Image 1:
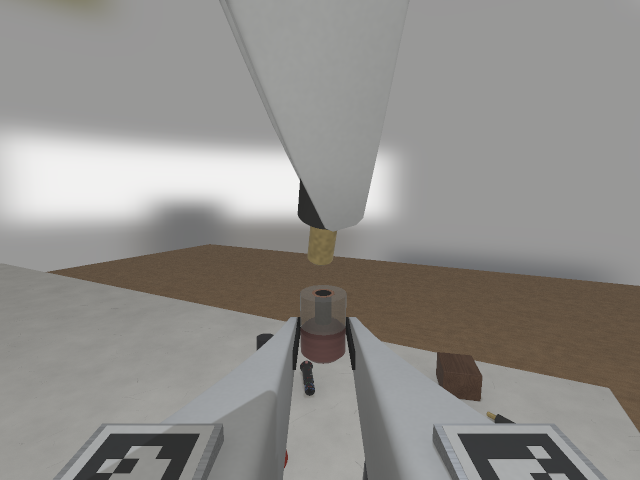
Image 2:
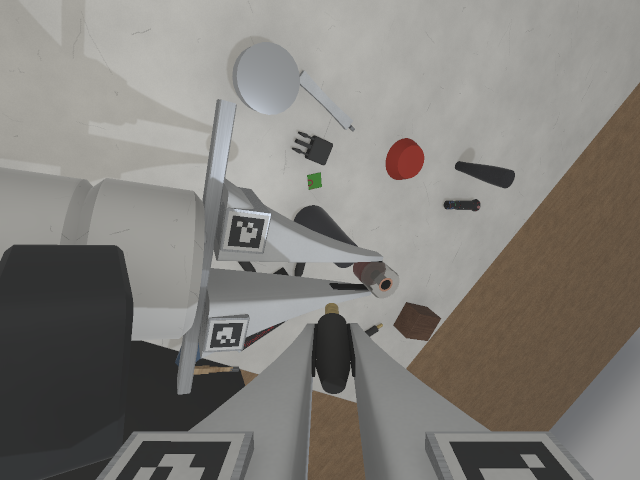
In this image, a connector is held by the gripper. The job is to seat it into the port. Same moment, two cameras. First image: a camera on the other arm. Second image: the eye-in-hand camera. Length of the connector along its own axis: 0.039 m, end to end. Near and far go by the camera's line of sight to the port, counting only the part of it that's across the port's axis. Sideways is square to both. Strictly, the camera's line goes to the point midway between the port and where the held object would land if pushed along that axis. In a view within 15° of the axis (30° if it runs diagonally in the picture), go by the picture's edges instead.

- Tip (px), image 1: (319, 260)
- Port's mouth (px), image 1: (323, 293)
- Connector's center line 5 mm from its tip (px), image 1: (322, 240)
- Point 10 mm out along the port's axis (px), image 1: (323, 266)
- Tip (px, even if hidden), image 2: (331, 307)
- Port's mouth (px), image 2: (385, 284)
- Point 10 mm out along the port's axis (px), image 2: (396, 294)
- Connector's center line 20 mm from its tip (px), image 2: (332, 341)
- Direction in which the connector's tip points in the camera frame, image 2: [0.02, -0.41, 0.91]
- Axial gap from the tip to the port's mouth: 24.3 mm
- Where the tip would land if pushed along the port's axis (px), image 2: (311, 278)
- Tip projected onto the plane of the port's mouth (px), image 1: (319, 362)

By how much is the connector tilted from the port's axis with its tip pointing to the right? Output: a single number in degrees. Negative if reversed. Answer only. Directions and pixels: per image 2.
+17

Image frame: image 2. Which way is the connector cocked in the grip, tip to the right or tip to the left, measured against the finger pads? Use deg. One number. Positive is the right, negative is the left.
0

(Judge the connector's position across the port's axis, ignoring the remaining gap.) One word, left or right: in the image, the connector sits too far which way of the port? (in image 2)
left

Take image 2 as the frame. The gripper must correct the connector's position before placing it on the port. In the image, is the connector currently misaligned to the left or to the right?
To the left

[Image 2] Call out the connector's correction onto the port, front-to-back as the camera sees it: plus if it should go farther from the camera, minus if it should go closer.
+34.6 mm

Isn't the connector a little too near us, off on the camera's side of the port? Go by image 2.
Yes
